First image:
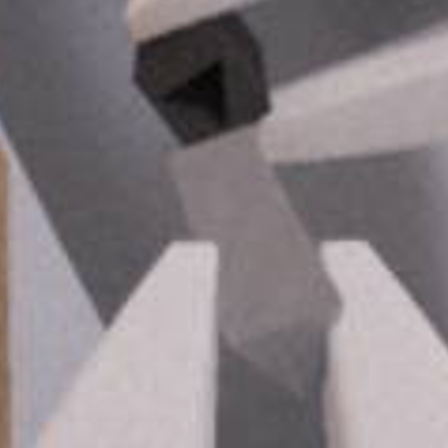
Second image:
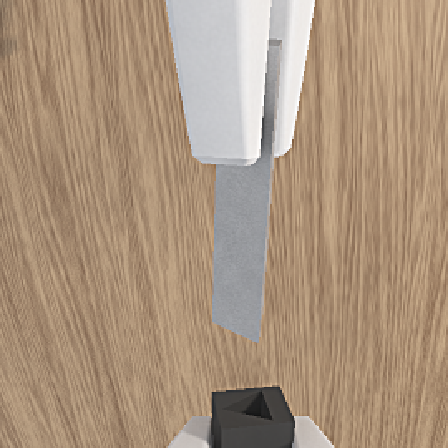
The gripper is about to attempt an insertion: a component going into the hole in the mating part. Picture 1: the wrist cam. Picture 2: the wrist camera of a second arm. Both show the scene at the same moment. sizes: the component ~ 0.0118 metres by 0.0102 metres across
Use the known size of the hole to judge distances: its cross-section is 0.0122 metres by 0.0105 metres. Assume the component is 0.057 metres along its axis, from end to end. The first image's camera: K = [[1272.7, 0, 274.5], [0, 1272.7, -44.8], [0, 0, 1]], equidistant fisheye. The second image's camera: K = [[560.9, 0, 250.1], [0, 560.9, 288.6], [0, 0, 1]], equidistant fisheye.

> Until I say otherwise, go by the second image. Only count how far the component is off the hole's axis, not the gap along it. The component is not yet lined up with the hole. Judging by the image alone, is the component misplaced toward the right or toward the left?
Toward the left

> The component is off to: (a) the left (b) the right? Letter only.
a

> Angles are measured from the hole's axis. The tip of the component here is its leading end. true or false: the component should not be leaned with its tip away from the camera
true

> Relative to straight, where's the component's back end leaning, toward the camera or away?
It's leaning toward the camera.

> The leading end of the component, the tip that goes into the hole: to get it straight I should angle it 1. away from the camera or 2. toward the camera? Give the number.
2

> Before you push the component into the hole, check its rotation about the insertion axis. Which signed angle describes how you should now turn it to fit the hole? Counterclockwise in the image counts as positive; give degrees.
+17°

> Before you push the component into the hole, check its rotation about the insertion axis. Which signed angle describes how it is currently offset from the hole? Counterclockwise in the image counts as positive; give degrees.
-17°
